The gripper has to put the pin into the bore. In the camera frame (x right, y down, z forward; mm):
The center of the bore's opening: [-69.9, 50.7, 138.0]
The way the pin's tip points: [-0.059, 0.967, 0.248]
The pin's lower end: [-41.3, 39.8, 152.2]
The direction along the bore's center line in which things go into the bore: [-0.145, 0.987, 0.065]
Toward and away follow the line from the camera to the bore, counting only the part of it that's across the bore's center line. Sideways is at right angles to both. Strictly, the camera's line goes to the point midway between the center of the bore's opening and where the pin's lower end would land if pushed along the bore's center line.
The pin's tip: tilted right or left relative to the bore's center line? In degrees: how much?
8° right

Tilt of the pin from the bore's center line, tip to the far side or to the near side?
far side

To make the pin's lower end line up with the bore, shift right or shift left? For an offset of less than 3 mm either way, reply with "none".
left

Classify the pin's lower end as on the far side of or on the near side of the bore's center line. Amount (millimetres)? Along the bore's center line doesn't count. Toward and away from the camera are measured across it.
5.7 mm to the far side
